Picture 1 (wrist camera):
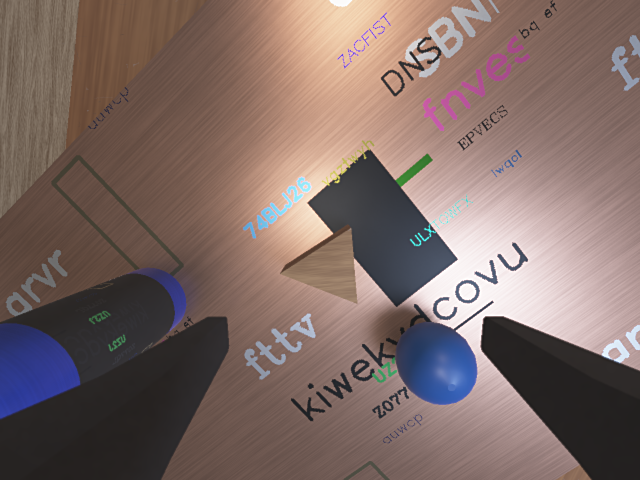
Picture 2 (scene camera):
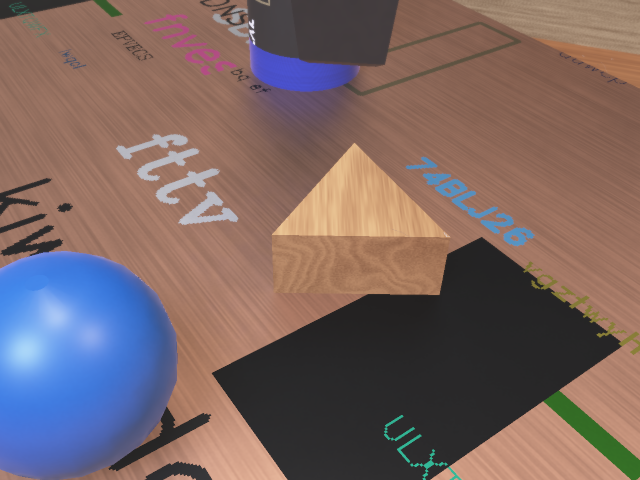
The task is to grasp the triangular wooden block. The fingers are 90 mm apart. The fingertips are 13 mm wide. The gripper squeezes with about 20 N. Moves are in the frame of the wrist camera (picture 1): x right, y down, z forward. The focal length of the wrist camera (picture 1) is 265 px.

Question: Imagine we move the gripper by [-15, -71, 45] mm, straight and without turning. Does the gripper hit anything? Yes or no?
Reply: No

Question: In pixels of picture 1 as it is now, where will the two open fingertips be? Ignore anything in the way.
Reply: [229, 169] and [399, 167]

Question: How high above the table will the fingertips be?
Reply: 37 mm

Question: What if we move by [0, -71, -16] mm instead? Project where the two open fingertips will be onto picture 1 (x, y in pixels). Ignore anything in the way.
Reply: [210, 115] and [513, 110]

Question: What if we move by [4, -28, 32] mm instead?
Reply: [259, 251] and [448, 250]

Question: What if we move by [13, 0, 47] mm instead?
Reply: [282, 301] and [451, 301]

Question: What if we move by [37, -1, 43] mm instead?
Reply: [327, 300] and [502, 300]
